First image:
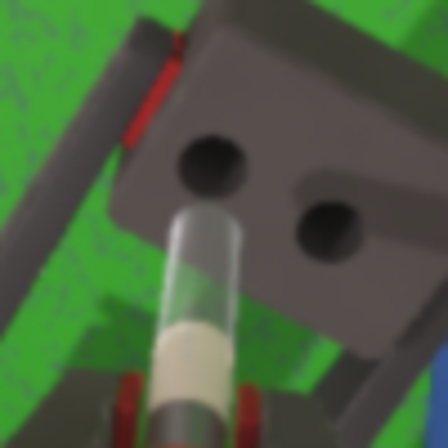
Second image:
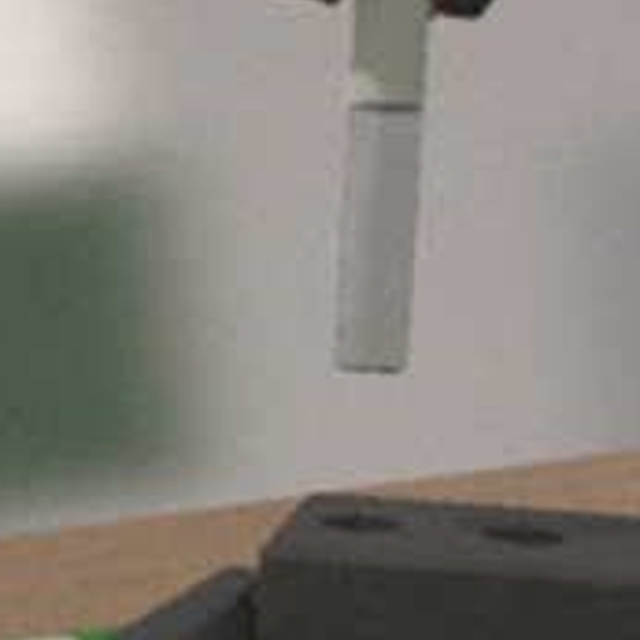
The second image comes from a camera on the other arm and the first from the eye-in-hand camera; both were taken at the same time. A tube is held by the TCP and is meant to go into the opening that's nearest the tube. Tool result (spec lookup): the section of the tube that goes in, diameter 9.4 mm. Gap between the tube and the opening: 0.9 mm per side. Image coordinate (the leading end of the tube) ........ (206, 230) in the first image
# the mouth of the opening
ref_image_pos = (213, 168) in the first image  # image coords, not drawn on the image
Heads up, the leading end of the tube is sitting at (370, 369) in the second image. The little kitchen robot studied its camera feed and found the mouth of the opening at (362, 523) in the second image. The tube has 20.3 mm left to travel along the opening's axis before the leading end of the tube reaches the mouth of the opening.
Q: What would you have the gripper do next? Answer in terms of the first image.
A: It's lined up and straight, so push it straight in.
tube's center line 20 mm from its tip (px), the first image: (199, 302)
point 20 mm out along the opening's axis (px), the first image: (206, 229)
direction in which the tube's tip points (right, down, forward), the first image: [0.12, -0.47, 0.88]
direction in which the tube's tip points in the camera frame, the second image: [-0.06, 0.98, 0.18]
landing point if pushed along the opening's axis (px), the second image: (362, 523)
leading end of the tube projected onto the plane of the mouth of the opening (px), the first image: (213, 168)
